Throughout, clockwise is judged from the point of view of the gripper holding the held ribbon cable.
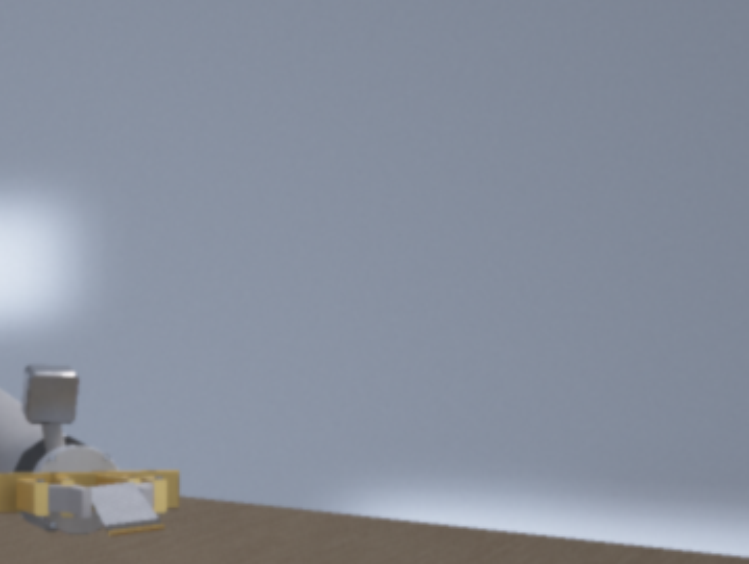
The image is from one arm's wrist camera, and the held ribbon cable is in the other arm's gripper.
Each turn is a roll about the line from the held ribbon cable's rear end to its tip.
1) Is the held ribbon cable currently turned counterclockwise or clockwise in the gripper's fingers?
clockwise
